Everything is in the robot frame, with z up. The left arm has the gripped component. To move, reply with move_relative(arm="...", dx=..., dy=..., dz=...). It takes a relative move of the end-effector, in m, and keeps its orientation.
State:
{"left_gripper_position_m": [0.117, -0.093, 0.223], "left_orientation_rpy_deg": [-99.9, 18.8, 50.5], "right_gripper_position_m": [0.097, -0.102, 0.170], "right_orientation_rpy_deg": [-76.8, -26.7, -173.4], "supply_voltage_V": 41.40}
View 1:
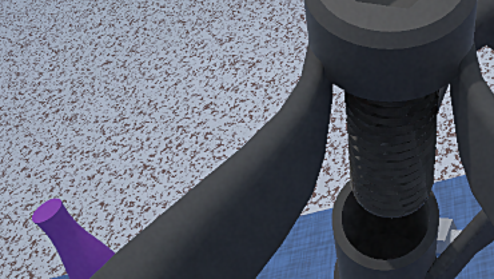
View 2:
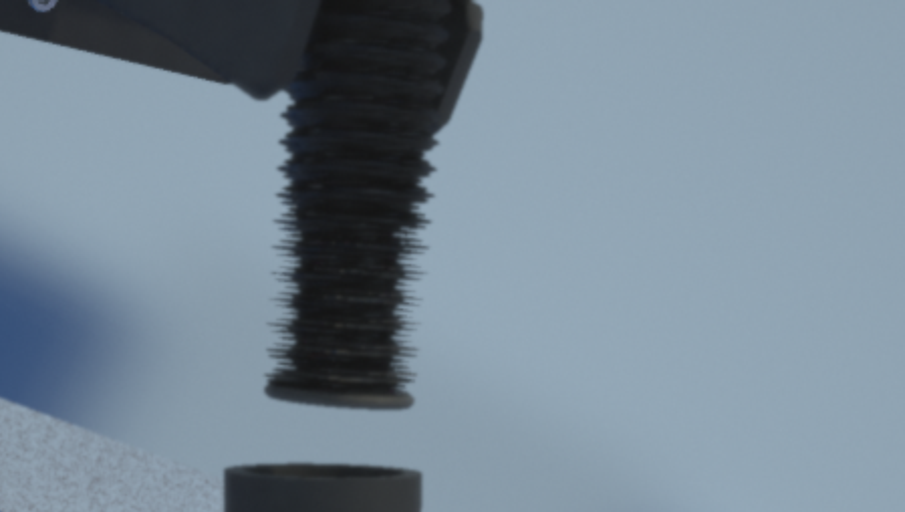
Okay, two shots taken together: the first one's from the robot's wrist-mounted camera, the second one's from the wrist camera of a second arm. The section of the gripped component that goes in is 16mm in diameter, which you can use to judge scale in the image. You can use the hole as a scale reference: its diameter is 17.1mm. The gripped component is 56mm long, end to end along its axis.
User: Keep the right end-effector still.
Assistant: move_relative(arm="right", dx=0.000, dy=0.000, dz=0.000)
